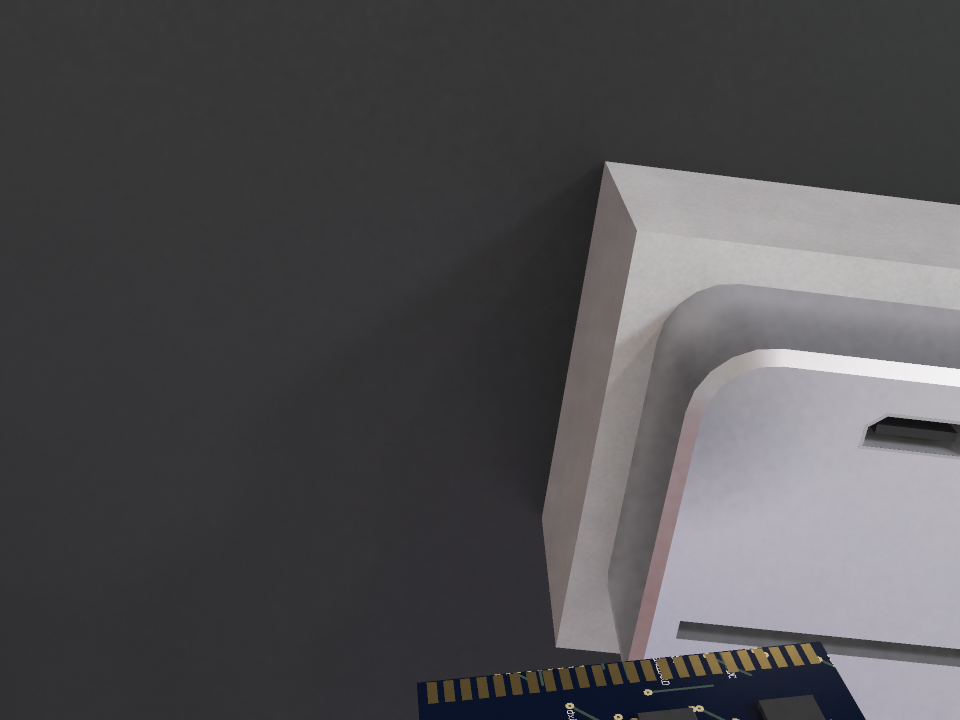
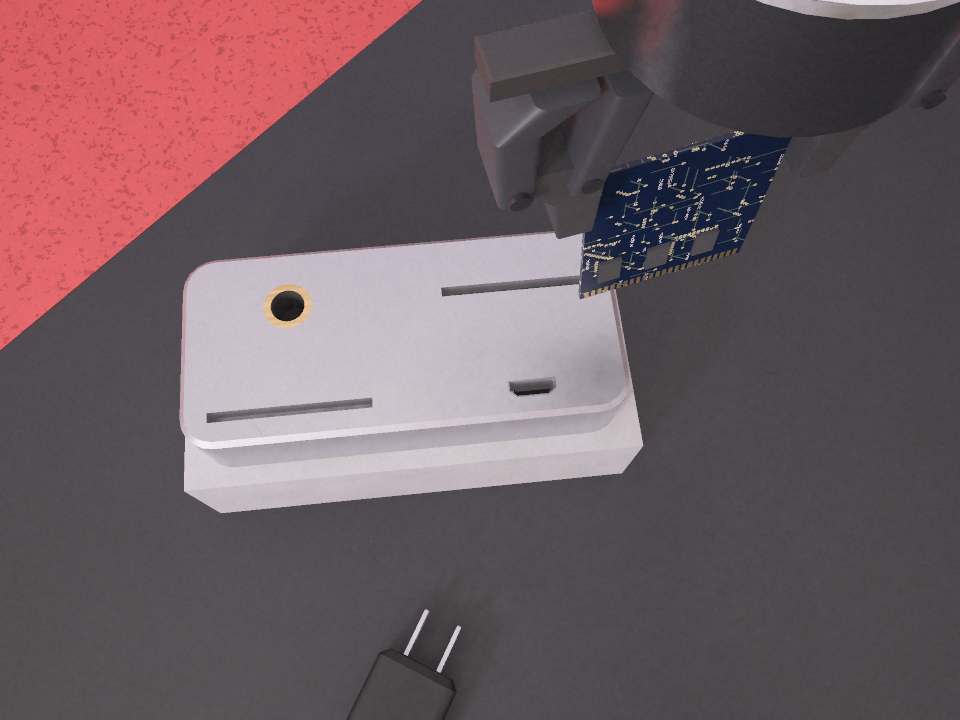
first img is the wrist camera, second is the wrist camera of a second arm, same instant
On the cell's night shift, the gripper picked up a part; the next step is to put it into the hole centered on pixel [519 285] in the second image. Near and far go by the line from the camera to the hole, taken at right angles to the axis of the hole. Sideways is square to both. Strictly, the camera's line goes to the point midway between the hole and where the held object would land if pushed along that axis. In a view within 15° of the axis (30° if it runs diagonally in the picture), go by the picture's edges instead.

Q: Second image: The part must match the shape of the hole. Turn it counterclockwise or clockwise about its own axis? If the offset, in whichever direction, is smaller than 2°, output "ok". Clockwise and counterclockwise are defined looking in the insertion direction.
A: clockwise
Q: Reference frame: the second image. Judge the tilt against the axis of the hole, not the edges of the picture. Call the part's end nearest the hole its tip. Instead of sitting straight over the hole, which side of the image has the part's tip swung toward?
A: Right
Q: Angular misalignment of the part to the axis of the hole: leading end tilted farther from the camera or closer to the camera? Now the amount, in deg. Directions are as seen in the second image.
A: 2° farther
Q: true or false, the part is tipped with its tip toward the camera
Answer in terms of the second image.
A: false
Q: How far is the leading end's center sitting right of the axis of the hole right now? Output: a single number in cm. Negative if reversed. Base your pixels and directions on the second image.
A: 4.1
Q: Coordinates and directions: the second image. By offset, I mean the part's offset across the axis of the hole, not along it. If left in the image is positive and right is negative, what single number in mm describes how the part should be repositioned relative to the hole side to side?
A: +41 mm
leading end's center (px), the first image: (620, 665)
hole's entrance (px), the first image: (847, 646)
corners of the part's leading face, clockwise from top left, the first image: (421, 681), (815, 640), (814, 650), (422, 691)
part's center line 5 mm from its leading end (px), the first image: (629, 694)
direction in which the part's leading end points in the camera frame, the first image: [-0.09, -0.42, 0.90]
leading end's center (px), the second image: (658, 273)
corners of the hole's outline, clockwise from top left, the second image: (441, 287), (595, 273), (596, 282), (441, 296)
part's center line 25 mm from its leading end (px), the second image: (669, 233)
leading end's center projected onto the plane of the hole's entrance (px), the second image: (642, 306)
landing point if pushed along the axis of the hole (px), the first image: (599, 553)
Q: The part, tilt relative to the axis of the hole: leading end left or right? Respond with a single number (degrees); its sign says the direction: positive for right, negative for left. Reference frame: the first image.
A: -5
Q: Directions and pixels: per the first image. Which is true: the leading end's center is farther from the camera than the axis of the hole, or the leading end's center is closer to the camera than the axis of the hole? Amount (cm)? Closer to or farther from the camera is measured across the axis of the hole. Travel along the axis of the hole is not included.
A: 2.9 cm closer
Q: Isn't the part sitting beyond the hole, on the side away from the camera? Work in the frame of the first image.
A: No
